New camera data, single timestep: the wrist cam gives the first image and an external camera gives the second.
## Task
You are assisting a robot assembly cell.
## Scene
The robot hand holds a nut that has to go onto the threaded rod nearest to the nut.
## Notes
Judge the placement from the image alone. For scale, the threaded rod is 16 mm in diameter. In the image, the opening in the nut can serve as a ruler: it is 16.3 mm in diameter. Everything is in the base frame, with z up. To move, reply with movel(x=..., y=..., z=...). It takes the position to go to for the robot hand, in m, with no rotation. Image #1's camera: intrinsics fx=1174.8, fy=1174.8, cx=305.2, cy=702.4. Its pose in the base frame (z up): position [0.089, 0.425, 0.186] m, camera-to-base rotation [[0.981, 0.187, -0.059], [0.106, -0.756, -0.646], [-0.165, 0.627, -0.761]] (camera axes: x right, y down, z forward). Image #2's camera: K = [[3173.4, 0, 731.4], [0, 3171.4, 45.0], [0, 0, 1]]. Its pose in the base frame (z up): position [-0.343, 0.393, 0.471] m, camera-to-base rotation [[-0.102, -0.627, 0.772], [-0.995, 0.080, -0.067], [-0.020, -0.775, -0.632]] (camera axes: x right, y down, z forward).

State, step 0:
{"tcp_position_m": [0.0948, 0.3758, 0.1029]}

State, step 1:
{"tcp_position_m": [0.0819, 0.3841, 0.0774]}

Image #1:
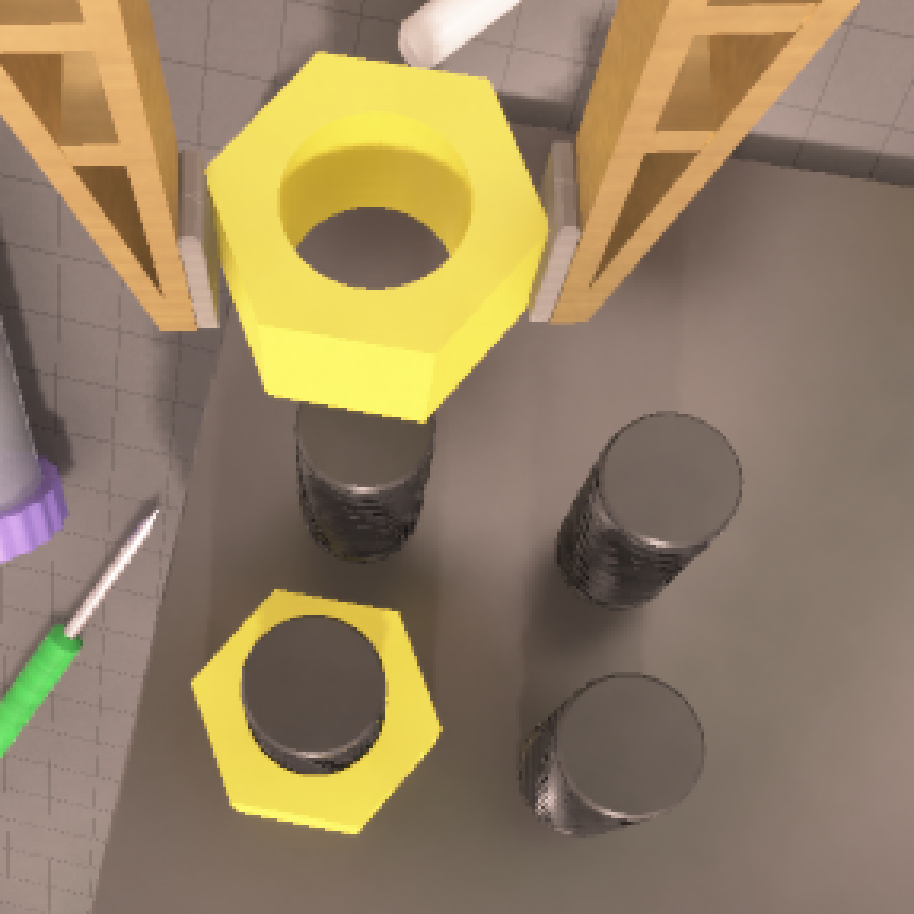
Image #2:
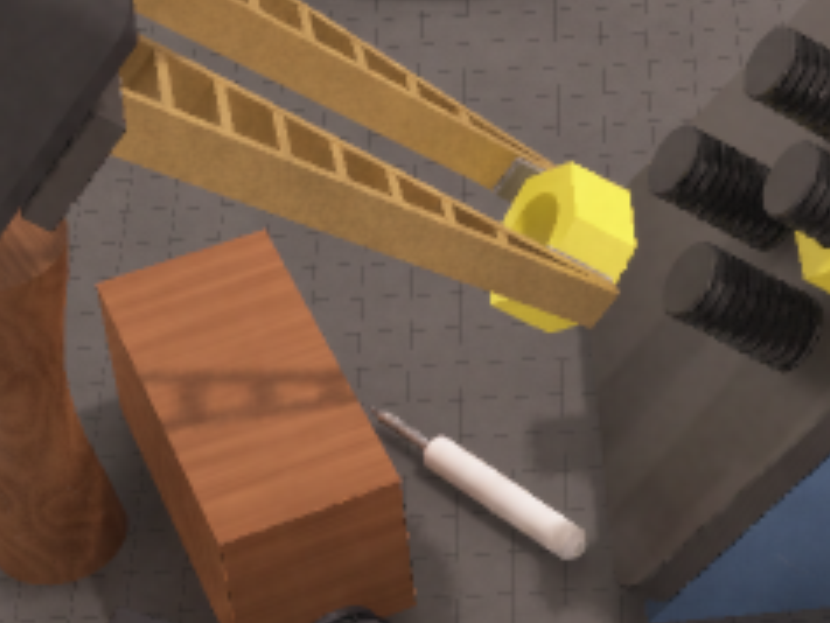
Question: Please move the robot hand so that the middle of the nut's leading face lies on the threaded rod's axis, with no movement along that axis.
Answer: movel(x=0.0830, y=0.3801, z=0.0822)

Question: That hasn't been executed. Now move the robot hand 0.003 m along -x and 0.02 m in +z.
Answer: movel(x=0.0789, y=0.3841, z=0.0974)

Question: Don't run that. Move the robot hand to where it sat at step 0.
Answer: movel(x=0.0948, y=0.3758, z=0.1029)
